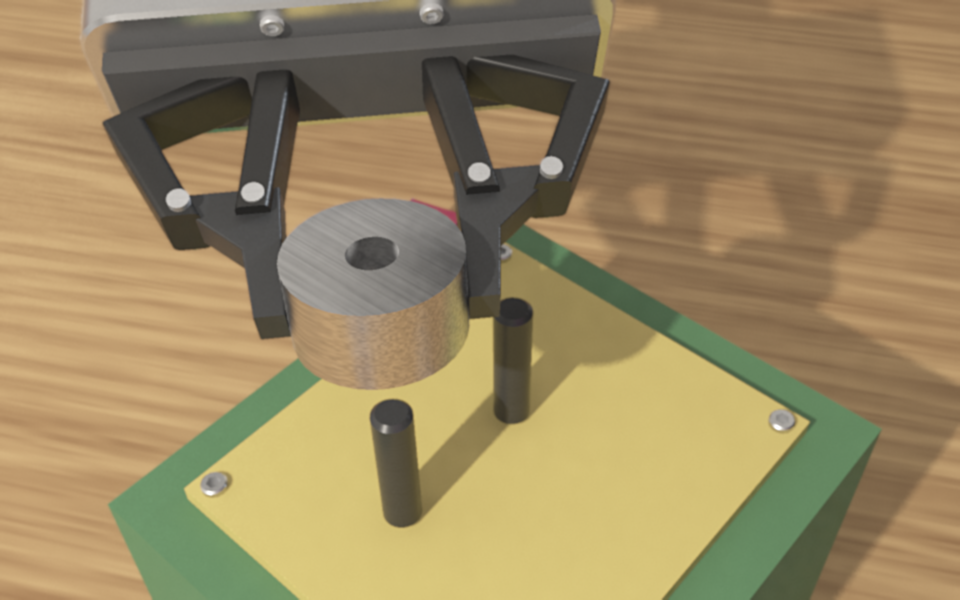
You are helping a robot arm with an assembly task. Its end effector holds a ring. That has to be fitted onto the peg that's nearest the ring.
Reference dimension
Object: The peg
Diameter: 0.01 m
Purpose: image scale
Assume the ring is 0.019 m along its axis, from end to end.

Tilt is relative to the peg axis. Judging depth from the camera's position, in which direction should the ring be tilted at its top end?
Toward the camera's position
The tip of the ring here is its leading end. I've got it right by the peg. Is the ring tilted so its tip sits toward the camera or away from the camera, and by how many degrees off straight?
Tip toward the camera, 6°
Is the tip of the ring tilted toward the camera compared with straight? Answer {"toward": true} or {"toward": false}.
{"toward": true}
